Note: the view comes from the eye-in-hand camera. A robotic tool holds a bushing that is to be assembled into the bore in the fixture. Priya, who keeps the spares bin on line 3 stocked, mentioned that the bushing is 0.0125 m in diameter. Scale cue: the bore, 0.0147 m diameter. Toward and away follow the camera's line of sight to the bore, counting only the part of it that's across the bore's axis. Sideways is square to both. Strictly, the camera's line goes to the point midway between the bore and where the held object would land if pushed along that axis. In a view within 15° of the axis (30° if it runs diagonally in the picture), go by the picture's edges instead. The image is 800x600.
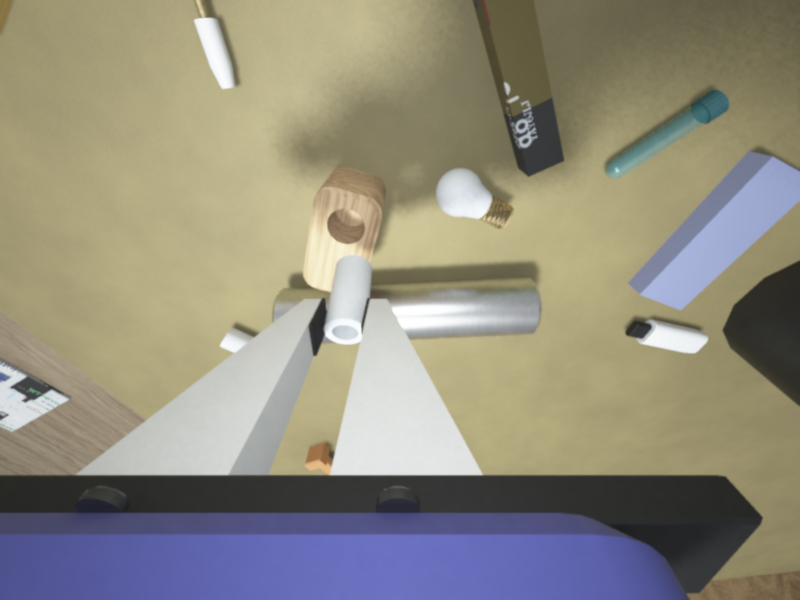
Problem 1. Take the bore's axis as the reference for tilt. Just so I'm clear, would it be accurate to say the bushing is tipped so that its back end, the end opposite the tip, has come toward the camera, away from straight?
No
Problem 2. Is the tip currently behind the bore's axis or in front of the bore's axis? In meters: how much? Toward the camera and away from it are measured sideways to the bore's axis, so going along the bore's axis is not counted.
0.0052 m behind
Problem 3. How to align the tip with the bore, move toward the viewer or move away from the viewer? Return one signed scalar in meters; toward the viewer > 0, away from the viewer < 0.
+0.0052
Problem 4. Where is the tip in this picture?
[354, 268]
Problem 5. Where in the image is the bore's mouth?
[345, 227]
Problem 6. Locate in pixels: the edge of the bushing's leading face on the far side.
[349, 279]
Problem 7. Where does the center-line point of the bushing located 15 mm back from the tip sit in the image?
[349, 300]
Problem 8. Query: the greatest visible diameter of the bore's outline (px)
39
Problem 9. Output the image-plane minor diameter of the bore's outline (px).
34
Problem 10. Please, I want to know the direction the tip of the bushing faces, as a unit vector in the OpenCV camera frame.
[-0.02, -0.74, 0.68]
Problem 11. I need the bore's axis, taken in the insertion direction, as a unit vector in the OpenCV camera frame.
[-0.01, -0.56, 0.83]
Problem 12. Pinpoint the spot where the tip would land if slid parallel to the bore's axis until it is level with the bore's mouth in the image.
[360, 244]
